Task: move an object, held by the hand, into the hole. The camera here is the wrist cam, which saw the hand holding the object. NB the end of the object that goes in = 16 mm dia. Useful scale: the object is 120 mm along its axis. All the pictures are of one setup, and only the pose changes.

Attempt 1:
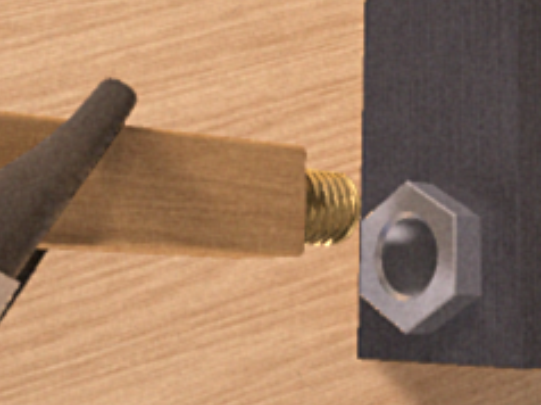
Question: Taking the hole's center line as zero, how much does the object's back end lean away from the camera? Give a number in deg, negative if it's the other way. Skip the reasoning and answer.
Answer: -2

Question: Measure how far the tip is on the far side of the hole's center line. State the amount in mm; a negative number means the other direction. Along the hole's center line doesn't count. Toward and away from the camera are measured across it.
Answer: 10.3

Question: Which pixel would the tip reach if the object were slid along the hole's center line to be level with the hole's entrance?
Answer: (375, 212)

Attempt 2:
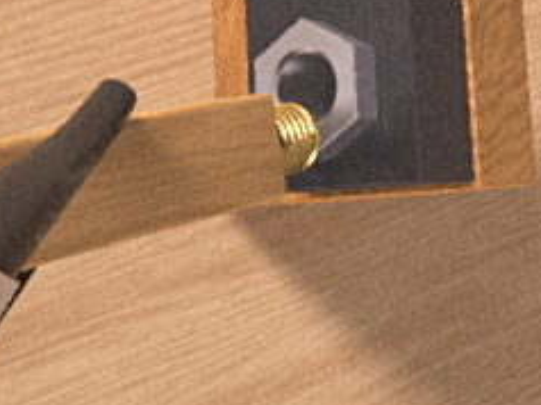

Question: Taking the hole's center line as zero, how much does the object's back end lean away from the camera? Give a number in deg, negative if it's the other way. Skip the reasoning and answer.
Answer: -4

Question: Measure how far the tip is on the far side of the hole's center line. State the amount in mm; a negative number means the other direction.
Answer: 1.3

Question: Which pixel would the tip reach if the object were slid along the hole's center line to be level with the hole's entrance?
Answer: (294, 137)

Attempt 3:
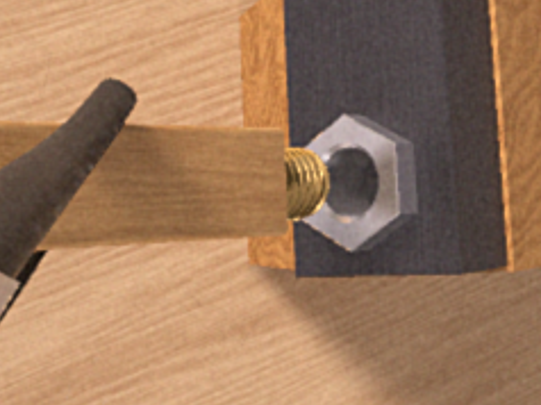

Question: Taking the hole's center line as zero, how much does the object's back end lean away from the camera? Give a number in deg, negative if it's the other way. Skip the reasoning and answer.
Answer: 0

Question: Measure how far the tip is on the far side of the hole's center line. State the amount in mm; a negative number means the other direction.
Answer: 0.0

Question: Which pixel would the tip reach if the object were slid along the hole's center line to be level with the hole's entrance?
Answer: (346, 182)

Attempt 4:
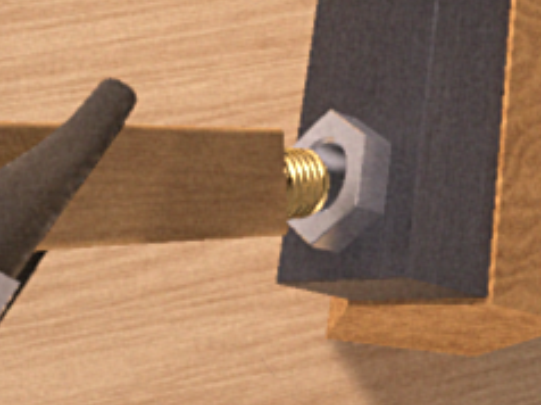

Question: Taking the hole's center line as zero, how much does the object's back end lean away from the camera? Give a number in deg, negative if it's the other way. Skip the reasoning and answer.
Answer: -19

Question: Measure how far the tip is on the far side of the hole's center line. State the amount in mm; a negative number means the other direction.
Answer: -4.9

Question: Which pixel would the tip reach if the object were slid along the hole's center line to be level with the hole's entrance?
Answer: (328, 191)

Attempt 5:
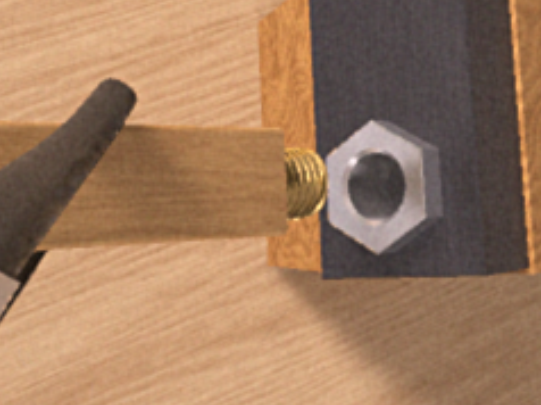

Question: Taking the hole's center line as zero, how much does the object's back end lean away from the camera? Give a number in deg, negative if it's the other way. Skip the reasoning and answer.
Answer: 0

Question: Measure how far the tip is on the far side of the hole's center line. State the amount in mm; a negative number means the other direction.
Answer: 1.4

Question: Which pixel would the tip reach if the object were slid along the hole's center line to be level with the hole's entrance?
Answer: (368, 182)

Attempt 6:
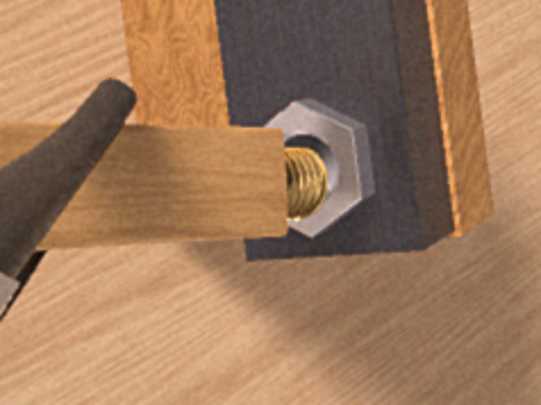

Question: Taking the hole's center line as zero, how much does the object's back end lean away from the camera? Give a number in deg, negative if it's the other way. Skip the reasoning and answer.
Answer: 8

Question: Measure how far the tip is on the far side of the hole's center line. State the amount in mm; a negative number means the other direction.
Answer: -5.4

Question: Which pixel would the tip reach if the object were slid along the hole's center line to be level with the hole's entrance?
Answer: (326, 175)

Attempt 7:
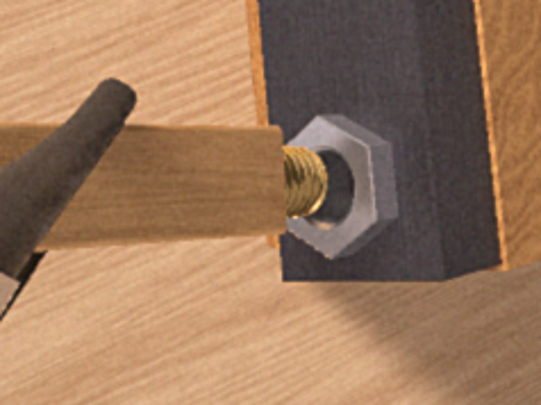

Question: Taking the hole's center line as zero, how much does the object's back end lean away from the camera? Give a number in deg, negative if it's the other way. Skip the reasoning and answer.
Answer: -5

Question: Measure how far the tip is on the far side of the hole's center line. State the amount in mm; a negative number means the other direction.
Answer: 2.1

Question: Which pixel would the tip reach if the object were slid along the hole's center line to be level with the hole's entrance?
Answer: (315, 179)
